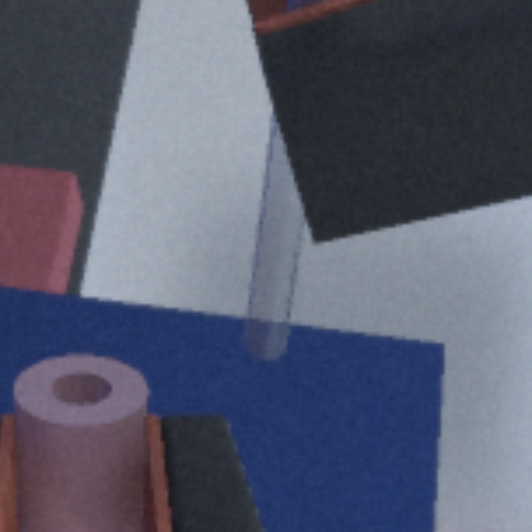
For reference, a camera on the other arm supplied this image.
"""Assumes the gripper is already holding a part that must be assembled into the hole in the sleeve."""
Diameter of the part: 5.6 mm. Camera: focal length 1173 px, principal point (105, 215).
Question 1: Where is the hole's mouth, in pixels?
(80, 388)
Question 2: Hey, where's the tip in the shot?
(264, 345)
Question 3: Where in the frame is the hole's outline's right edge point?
(111, 390)
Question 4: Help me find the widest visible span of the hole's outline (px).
61
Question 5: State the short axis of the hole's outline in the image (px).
32
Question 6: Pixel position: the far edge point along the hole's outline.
(83, 372)
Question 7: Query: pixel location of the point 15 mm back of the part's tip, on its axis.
(277, 256)
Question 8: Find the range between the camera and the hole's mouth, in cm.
16.6 cm
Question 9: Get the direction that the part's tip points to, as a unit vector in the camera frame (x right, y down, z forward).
[-0.02, 0.80, 0.60]
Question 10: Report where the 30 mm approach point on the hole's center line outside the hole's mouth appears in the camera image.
(82, 188)
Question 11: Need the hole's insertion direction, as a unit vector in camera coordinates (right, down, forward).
[-0.02, 0.92, 0.39]
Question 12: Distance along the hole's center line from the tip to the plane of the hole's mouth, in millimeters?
10.0 mm
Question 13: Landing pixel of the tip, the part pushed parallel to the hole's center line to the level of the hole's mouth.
(259, 410)
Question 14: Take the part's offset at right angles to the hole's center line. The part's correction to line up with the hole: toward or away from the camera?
Away
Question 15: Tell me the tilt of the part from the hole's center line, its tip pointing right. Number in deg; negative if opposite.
-1
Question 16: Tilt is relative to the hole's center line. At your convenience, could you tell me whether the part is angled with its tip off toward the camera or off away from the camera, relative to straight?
Away
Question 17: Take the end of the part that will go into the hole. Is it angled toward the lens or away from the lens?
Away from the lens
